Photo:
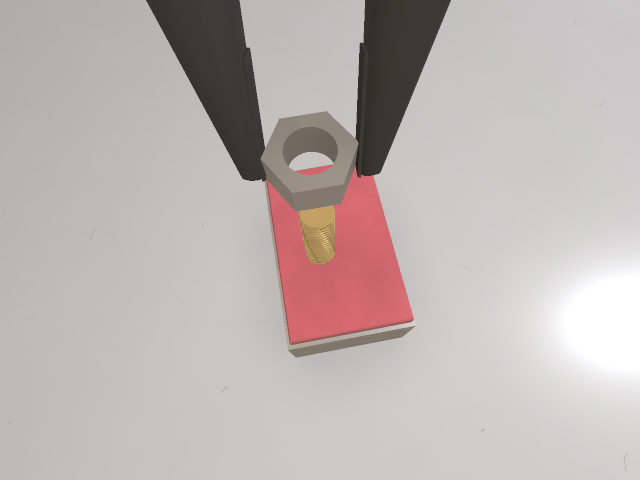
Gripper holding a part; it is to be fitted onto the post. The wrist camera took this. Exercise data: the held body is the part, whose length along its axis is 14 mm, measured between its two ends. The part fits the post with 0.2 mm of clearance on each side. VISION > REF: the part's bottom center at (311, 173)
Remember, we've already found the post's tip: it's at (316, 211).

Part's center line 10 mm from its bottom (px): (310, 156)
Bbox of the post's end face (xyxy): [299, 196, 333, 227]
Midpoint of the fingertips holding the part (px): (311, 171)
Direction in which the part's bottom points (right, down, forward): [0.01, 0.33, 0.94]
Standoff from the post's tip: 35 mm
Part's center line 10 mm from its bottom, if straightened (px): (309, 154)
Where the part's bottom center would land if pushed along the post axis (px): (316, 219)
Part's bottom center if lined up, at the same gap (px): (312, 164)

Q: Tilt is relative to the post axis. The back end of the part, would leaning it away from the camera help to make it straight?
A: Yes

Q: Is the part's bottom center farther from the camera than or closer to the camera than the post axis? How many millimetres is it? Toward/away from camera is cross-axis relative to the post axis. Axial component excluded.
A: 4 mm closer
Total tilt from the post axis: 4°
